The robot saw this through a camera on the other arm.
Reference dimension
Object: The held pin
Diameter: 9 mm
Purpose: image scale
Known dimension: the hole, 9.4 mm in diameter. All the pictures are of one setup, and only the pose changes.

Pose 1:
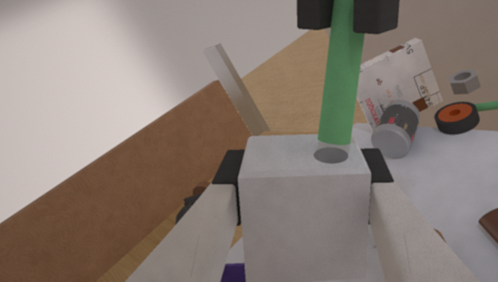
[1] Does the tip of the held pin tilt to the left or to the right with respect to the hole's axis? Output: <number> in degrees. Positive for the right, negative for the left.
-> -6
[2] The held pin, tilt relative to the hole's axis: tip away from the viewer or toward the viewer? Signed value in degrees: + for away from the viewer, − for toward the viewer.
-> -12
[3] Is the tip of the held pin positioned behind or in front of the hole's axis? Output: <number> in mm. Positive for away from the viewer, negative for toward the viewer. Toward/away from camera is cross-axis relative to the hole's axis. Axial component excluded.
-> +1.5
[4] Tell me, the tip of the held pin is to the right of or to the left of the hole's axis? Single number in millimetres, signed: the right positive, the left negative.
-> +0.7
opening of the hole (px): (331, 155)
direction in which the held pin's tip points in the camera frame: [-0.12, 0.99, 0.10]

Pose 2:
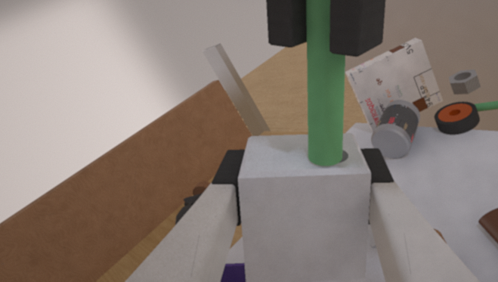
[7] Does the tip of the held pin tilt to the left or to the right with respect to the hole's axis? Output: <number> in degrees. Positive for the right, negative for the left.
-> 0
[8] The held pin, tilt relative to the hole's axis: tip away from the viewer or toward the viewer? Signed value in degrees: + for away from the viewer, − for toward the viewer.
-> +4
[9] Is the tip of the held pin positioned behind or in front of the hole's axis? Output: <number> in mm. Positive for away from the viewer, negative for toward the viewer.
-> -2.4
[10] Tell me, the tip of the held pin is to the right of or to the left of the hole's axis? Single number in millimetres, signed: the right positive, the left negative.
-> -1.6
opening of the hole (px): (331, 155)
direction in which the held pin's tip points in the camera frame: [0.01, 0.93, 0.37]

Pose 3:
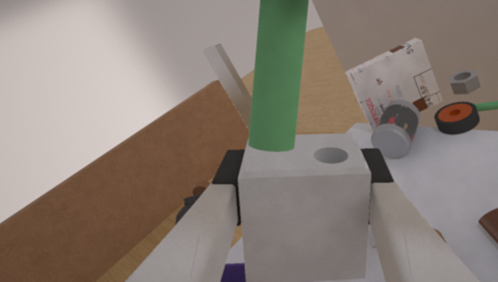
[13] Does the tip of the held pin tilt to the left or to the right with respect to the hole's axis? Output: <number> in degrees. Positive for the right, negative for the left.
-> -6
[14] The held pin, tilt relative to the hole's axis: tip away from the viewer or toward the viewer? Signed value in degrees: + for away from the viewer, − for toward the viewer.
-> -12
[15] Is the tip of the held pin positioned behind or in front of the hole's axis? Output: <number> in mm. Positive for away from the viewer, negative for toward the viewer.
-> -22.5
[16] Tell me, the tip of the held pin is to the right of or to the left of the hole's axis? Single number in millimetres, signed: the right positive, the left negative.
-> -13.5
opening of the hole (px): (331, 155)
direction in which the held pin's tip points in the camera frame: [-0.10, 0.99, 0.10]

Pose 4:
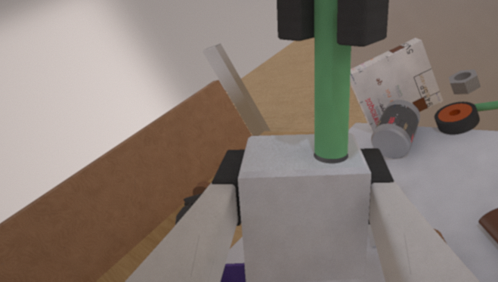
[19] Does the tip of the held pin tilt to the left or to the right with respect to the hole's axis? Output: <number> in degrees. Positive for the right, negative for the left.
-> 0
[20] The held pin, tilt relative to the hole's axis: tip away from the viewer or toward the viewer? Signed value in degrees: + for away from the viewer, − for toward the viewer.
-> 0
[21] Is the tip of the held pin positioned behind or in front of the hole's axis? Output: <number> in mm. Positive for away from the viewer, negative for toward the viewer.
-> 0.0
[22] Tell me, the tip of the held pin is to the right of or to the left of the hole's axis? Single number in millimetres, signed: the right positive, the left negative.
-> 0.0
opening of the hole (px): (331, 155)
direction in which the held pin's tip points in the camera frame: [0.00, 0.95, 0.31]

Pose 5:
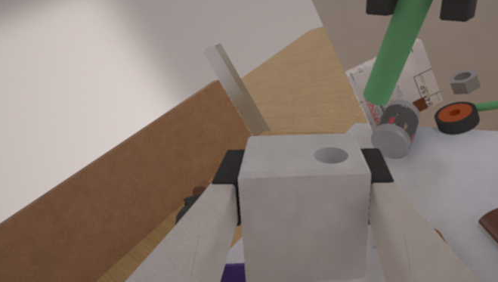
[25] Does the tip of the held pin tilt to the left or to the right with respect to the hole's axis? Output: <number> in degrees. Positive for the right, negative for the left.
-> -15
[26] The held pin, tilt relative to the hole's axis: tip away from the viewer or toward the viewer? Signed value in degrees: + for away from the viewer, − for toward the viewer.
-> +16
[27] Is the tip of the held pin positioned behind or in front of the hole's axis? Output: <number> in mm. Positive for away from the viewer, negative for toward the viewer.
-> +29.1
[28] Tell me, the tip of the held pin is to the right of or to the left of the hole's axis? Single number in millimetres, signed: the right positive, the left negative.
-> +12.7
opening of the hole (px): (331, 155)
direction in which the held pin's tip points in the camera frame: [-0.21, 0.80, 0.57]

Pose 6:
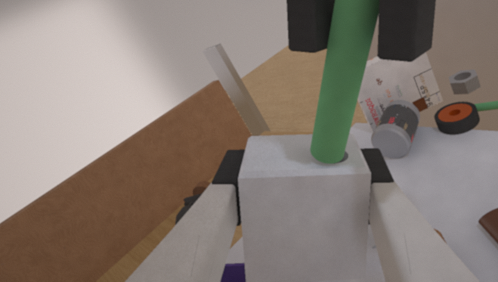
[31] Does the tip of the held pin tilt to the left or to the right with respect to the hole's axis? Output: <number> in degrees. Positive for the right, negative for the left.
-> -8
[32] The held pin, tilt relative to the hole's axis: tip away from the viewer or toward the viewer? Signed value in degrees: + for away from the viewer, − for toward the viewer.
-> +16
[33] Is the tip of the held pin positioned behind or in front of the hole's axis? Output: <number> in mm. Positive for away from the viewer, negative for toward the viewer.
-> -2.0
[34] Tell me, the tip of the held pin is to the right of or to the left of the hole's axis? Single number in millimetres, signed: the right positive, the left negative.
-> -1.1
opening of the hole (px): (331, 155)
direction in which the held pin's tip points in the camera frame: [-0.12, 0.82, 0.56]

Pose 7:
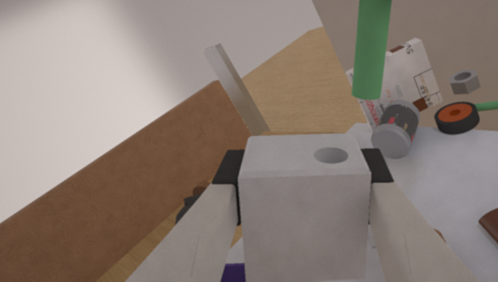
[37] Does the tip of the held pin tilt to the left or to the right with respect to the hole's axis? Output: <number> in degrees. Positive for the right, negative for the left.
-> -3
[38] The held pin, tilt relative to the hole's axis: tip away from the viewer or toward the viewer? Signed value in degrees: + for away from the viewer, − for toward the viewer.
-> +2
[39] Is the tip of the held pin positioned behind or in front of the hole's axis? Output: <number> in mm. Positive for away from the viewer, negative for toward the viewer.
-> +19.1
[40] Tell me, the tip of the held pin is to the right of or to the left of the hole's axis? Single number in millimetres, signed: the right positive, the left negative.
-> +9.5
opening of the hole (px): (331, 155)
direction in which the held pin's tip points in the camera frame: [-0.04, 0.94, 0.35]

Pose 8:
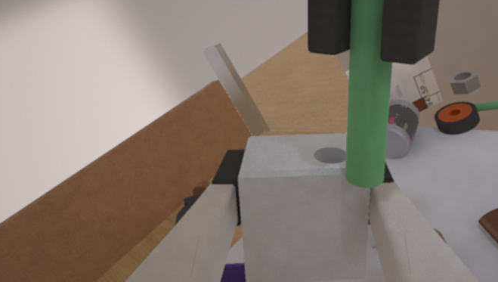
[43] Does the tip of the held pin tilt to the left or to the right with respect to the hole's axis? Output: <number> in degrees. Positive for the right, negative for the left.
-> 0
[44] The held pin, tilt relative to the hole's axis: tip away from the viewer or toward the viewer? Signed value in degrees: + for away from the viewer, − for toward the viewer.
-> 0
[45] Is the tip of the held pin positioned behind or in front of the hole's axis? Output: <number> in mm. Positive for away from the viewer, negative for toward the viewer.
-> -10.8
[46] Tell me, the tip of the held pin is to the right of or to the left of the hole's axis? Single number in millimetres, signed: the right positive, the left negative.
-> +8.6
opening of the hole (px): (331, 155)
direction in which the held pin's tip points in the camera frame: [0.00, 0.95, 0.31]
